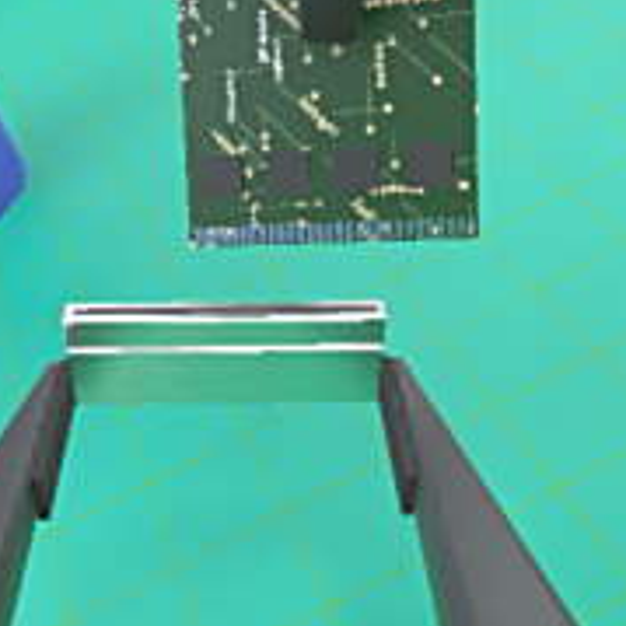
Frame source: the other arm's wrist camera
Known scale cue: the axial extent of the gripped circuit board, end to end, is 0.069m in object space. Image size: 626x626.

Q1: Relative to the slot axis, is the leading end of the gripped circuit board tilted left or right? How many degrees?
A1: Right, 3 degrees
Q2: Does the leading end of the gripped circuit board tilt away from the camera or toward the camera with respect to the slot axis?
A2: Toward
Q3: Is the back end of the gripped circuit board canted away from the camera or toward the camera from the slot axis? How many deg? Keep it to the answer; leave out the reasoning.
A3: Away, 33 degrees
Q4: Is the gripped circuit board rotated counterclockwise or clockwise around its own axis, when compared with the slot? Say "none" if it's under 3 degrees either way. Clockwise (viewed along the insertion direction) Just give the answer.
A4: Clockwise
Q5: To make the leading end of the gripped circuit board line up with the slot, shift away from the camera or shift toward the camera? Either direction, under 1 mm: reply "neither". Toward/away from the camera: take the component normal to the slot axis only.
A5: Toward
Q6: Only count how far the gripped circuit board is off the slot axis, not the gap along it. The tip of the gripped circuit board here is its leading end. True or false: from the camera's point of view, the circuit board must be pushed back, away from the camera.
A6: False
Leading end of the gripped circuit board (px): x=328, y=243
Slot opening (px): x=225, y=310
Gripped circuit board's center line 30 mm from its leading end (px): x=323, y=90
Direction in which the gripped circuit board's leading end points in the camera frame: [0.04, 0.99, 0.11]
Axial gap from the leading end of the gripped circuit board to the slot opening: 7.2 mm
